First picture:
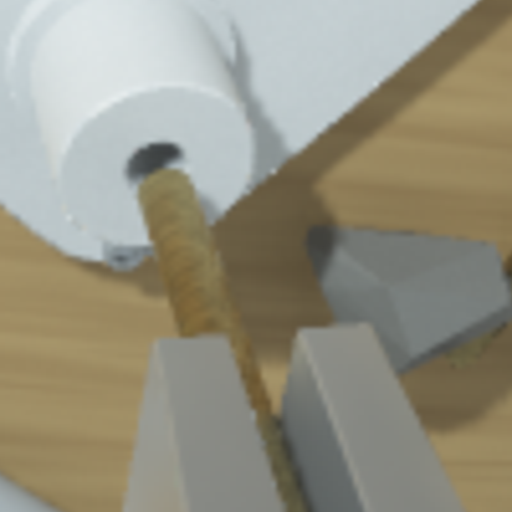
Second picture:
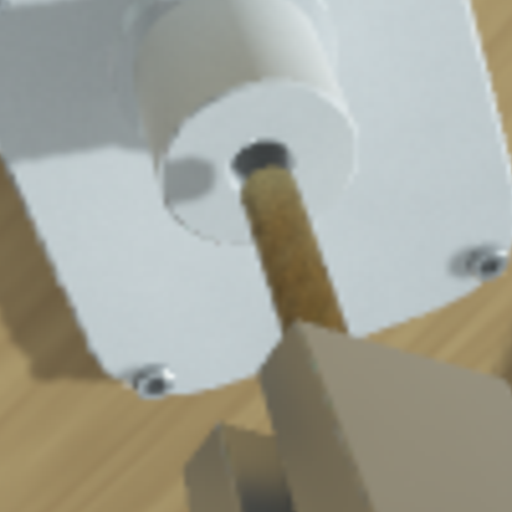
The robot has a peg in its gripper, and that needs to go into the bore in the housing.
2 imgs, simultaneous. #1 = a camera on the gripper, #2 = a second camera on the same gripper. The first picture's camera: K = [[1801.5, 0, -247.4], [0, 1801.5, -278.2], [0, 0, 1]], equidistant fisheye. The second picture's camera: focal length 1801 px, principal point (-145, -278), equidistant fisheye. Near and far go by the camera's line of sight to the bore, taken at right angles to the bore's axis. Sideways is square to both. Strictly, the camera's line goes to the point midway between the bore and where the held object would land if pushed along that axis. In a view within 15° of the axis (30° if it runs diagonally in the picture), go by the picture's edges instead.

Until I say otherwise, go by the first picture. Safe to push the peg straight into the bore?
Yes. It's lined up and straight, so slide it straight in.
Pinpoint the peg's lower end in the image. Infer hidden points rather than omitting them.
(165, 191)
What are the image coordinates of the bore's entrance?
(157, 169)
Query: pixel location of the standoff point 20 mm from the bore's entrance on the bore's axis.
(202, 306)
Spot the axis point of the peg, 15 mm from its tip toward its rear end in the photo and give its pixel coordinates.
(199, 295)
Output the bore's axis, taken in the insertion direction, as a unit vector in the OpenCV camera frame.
[-0.01, -0.38, 0.92]
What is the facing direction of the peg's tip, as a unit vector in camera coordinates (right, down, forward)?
[-0.01, -0.38, 0.92]
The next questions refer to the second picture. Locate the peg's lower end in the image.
(268, 190)
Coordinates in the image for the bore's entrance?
(260, 167)
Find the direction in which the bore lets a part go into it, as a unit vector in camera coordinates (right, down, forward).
[-0.01, -0.38, 0.92]
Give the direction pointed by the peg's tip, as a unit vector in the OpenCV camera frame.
[-0.01, -0.39, 0.92]
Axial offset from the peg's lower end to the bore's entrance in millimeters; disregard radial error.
3.6 mm
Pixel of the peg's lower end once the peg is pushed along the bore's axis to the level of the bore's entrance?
(260, 167)
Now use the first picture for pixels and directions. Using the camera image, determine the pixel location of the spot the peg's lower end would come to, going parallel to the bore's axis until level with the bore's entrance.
(157, 168)
